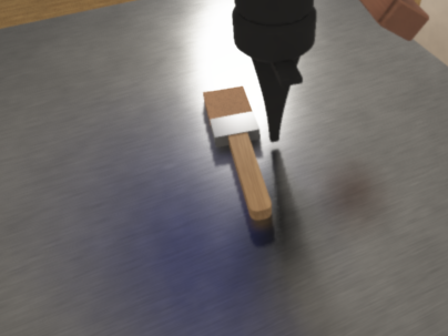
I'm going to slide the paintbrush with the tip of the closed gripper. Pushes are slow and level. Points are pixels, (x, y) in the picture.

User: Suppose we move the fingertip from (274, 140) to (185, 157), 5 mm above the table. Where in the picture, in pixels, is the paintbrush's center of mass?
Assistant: (237, 135)

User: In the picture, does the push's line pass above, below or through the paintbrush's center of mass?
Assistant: Below it

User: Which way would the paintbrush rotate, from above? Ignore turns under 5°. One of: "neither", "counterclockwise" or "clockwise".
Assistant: clockwise
